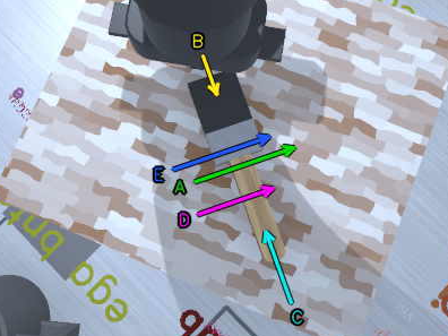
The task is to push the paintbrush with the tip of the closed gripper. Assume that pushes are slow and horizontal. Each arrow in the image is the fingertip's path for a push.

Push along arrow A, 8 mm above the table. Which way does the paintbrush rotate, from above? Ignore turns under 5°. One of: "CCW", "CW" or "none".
CCW
